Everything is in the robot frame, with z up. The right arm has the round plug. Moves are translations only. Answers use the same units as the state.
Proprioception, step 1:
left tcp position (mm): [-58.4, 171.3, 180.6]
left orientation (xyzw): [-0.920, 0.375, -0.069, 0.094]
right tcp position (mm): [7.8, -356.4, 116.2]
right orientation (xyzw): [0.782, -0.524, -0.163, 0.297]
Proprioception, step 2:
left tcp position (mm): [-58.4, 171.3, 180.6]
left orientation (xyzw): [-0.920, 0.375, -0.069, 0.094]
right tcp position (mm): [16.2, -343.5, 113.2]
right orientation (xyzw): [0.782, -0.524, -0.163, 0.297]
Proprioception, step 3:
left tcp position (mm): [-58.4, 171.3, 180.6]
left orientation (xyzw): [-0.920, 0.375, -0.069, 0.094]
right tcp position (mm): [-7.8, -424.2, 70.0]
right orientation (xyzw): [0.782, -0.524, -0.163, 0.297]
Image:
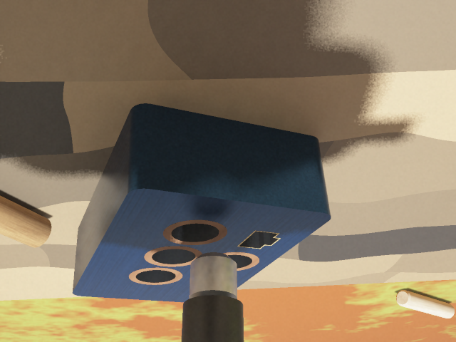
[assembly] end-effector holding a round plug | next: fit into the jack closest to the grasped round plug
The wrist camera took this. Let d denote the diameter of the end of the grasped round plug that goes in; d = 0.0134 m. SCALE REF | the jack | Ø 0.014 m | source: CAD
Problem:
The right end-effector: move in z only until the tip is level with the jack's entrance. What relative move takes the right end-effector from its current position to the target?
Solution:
[0.0, 0.0, -6.9]

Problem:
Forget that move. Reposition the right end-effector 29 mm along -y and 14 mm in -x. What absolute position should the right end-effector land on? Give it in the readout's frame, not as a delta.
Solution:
[-21.8, -453.2, 70.0]

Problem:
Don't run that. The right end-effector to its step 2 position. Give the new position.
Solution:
[16.2, -343.5, 113.2]
